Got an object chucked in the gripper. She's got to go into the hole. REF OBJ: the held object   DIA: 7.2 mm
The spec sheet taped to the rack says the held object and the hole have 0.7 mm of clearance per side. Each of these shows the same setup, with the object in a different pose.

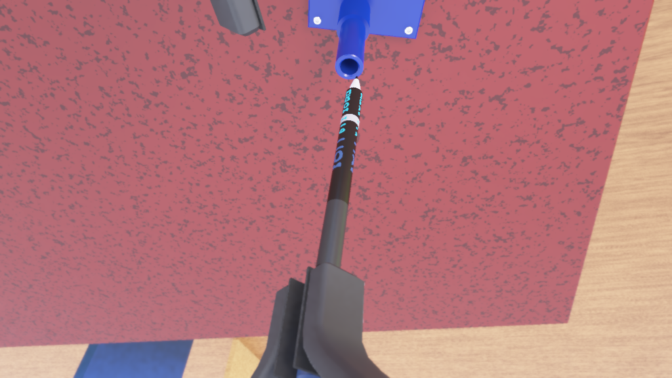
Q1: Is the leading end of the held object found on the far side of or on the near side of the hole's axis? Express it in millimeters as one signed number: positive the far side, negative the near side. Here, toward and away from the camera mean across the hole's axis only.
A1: -3.6

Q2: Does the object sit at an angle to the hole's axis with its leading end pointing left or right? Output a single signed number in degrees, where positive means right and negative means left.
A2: 2
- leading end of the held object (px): [356, 76]
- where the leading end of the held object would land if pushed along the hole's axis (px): [357, 61]

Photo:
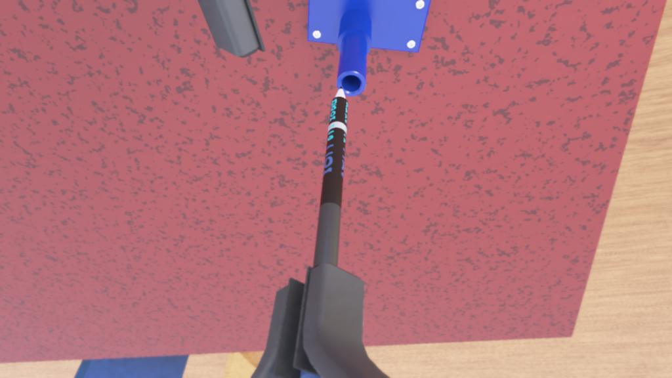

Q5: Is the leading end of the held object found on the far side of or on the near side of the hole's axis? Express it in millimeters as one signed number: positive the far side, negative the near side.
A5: 1.6

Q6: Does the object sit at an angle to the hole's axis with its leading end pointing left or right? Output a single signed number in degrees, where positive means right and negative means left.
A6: -1
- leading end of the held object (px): [341, 86]
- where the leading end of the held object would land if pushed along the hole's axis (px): [341, 86]

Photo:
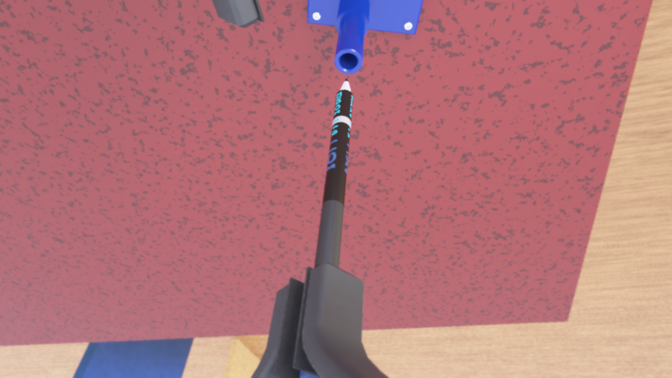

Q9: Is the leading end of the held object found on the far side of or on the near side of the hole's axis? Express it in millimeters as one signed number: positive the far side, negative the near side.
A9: 0.0

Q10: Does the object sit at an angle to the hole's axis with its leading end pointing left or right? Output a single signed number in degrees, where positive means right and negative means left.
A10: 0
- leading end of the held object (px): [346, 79]
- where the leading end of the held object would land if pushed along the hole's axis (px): [348, 62]

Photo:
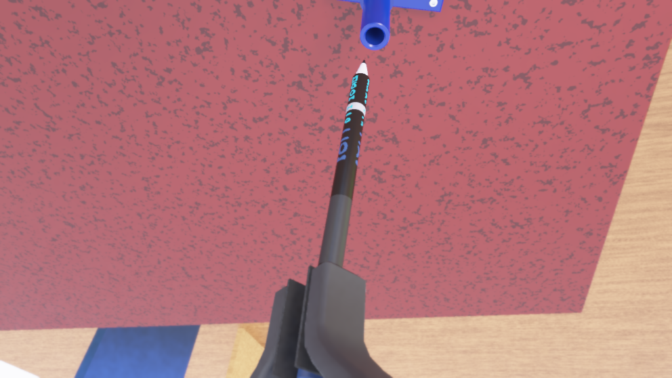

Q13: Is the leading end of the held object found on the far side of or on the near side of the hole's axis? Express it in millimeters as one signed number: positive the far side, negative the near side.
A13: 1.7

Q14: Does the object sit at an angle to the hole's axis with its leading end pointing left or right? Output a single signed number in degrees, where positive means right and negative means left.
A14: 3
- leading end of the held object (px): [364, 60]
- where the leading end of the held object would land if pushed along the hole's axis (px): [365, 40]

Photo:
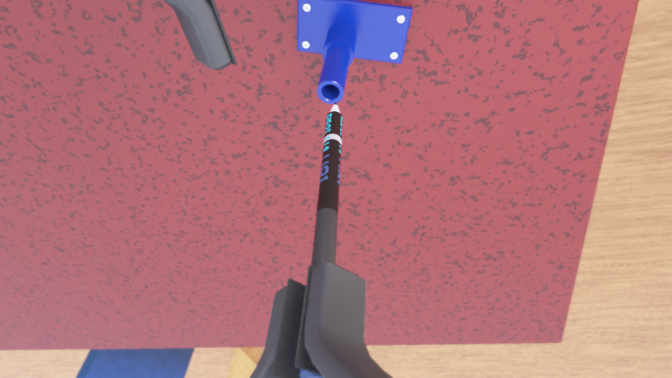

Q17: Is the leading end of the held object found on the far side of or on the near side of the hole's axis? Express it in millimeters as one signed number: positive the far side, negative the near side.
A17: -2.5

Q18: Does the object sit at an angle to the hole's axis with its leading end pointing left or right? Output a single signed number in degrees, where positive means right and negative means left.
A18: -3
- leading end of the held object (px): [335, 103]
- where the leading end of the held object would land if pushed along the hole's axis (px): [338, 90]
